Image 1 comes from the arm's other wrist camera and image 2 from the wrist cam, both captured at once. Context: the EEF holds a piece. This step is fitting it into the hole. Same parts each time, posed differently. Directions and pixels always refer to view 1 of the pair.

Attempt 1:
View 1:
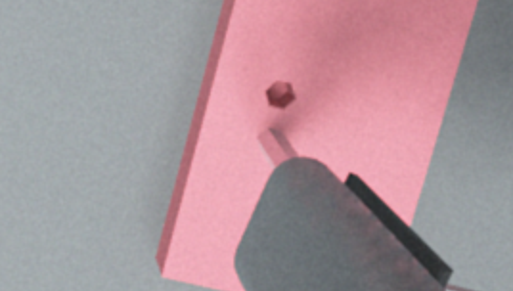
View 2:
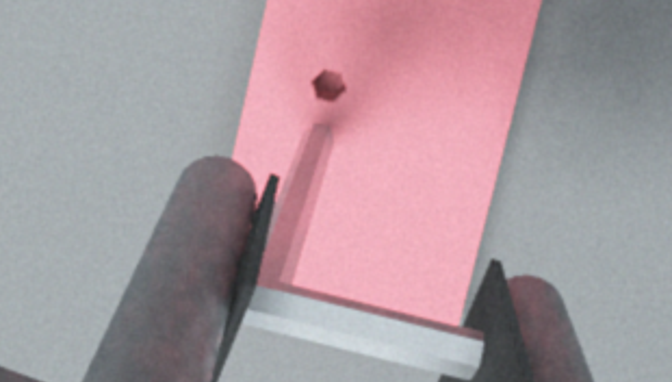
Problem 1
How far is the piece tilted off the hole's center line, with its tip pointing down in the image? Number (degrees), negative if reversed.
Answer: 1
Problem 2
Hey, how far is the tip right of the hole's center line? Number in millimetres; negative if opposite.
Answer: -1
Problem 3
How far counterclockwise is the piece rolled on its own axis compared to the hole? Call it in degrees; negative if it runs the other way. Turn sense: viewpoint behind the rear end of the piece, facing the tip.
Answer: 0
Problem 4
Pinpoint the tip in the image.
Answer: (270,140)

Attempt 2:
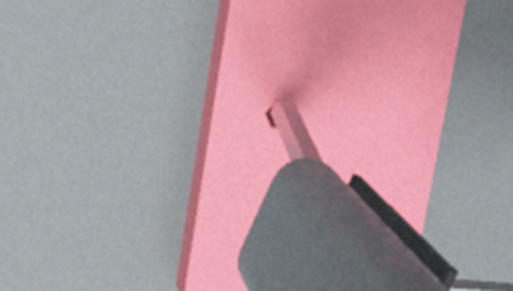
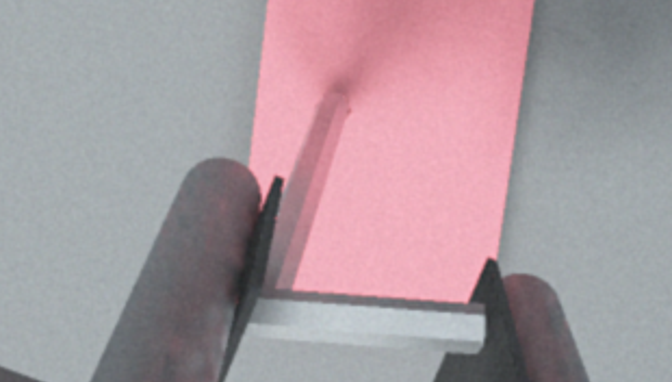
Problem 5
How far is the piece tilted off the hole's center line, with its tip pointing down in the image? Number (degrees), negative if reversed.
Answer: -5
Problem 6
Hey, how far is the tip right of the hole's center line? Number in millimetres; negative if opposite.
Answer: 0
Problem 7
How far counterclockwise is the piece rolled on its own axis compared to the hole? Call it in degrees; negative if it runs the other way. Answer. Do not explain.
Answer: 5
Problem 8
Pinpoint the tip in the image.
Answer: (284,112)

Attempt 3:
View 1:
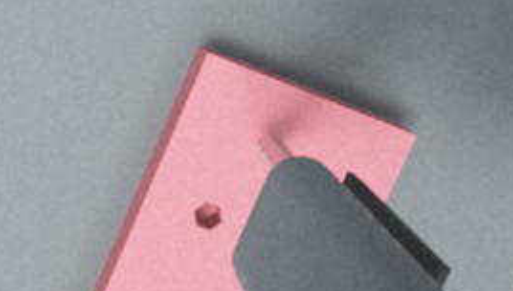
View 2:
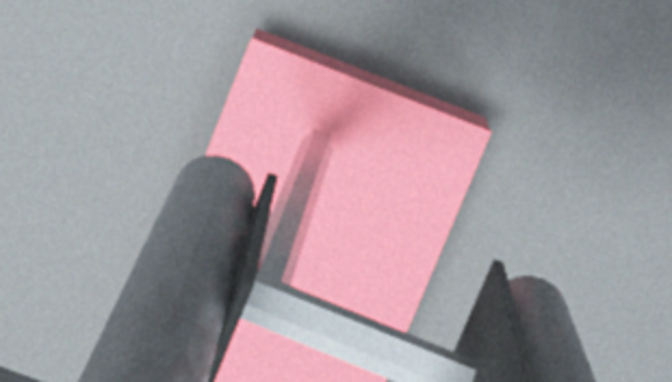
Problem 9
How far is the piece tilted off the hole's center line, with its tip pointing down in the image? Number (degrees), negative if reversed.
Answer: 1
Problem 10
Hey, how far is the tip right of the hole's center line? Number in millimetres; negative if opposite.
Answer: 9
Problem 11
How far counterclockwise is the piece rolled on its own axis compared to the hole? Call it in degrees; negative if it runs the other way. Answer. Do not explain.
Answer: 0
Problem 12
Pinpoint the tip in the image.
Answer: (269,146)

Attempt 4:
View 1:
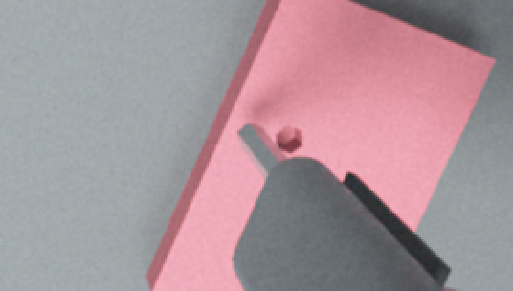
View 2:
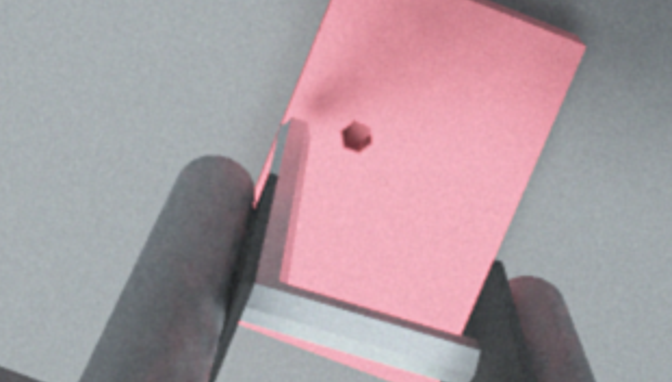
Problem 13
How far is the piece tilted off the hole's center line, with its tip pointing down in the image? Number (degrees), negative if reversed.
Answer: 0
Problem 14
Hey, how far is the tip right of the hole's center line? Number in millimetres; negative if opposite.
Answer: -9
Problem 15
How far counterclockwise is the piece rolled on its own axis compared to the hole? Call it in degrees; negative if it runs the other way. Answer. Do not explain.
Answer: 4
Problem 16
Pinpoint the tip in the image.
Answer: (249,135)

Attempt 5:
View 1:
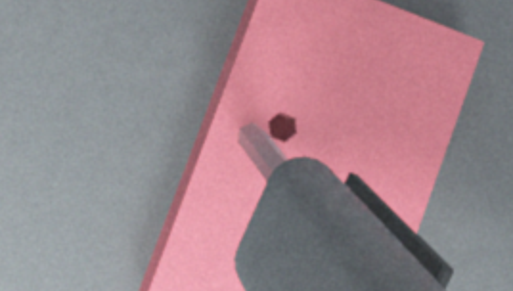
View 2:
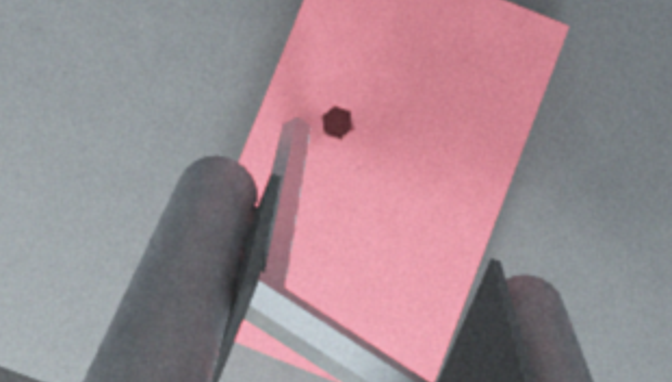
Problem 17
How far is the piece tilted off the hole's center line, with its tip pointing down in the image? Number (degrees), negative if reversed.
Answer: -14
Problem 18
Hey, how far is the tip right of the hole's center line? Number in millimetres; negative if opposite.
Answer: -6
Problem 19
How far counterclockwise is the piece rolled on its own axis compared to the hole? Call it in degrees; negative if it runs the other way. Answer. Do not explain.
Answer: -13
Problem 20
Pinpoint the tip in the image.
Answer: (250,135)
